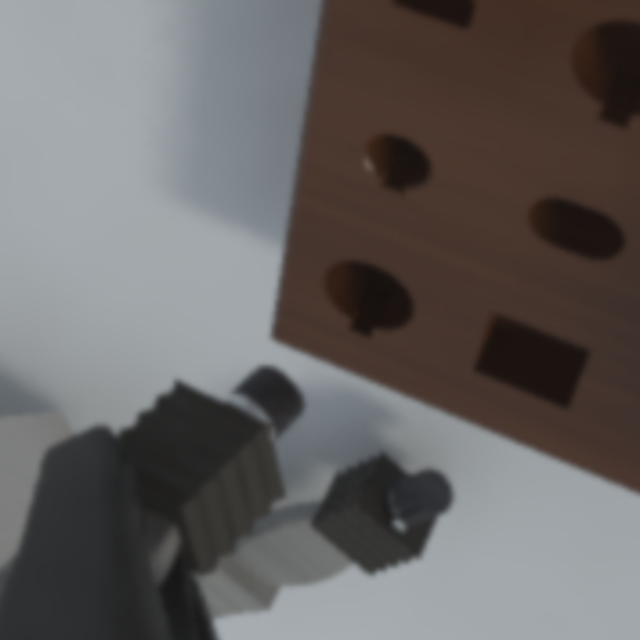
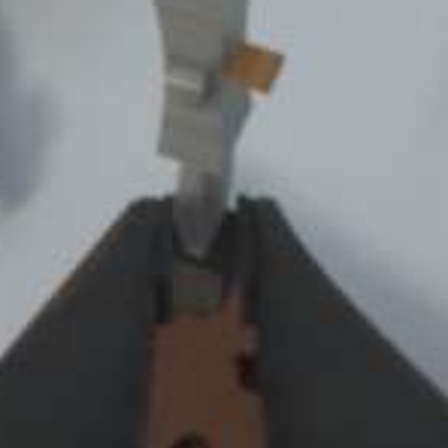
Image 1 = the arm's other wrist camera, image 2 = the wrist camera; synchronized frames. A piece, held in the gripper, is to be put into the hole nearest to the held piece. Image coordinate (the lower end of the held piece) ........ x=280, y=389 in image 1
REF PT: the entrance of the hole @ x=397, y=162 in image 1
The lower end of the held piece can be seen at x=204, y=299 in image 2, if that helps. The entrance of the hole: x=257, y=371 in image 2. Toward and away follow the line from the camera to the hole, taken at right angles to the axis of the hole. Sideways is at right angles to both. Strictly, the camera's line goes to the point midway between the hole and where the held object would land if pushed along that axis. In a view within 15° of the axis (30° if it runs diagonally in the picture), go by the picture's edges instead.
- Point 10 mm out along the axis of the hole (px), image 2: x=248, y=355
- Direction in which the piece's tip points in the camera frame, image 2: [0.00, 0.57, 0.82]

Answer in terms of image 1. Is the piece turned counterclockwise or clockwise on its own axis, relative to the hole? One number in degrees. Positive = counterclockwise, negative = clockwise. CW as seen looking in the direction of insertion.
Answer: +19

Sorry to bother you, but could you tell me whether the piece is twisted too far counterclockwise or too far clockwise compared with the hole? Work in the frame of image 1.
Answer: Counterclockwise
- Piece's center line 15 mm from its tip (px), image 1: x=168, y=498

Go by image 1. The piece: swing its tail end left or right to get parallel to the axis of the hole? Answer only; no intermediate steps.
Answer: Right

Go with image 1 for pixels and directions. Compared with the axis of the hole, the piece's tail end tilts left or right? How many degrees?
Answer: Left, 15°
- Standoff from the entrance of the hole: 25 mm
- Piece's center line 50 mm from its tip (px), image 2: x=205, y=81
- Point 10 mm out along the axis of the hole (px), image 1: x=358, y=233
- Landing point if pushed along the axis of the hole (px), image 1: x=383, y=198
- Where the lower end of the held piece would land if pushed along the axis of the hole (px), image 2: x=232, y=348

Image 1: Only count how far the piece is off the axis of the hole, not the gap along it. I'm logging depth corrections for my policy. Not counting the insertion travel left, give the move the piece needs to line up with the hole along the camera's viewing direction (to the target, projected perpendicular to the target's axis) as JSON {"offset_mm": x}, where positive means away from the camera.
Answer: {"offset_mm": -6}

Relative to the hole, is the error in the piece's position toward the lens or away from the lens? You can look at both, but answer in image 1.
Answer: Away from the lens
